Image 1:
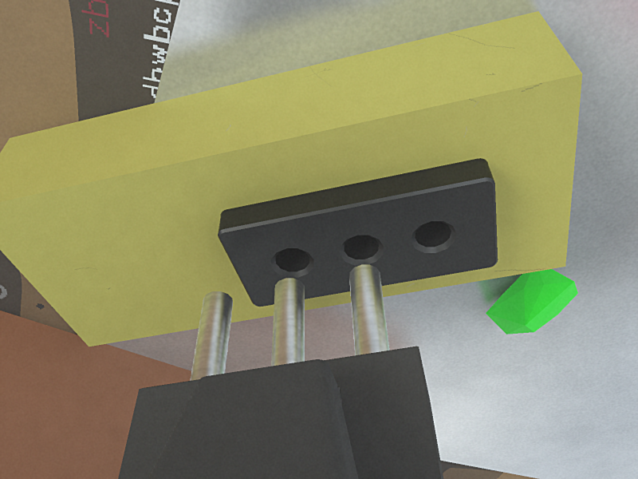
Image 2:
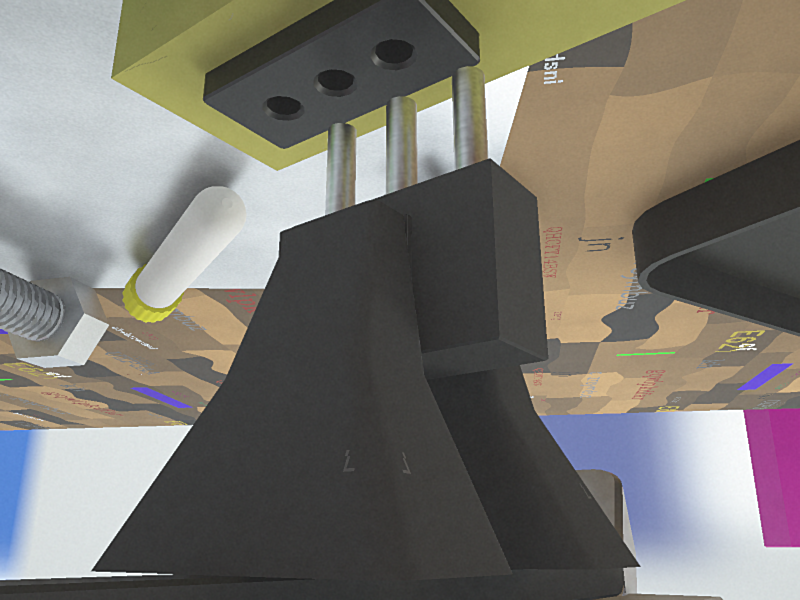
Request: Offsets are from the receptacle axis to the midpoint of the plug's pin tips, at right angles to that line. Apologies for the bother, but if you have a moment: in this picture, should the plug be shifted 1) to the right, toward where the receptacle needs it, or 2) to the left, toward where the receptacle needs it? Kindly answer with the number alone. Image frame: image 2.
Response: 2
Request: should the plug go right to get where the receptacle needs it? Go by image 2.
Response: no
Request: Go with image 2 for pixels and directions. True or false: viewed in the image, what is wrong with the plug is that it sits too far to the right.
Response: True
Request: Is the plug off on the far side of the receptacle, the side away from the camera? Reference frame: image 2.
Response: No
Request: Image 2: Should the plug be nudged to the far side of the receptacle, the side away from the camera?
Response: Yes
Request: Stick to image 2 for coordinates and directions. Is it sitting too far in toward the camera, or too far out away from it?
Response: Too far in toward the camera
